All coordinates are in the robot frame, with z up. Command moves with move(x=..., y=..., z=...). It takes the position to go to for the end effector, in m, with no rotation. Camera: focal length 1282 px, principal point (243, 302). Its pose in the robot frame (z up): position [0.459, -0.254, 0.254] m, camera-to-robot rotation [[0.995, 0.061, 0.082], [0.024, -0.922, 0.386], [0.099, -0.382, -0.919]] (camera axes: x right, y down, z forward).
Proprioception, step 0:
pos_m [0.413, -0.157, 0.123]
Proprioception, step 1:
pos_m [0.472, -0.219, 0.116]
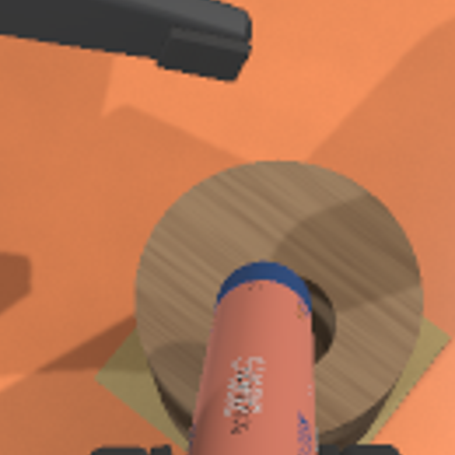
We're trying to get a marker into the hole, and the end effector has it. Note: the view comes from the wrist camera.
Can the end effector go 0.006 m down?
move(x=0.472, y=-0.219, z=0.110)

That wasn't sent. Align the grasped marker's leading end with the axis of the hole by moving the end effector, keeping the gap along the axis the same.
move(x=0.476, y=-0.219, z=0.116)

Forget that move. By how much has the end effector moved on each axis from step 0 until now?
[0.059, -0.062, -0.007]
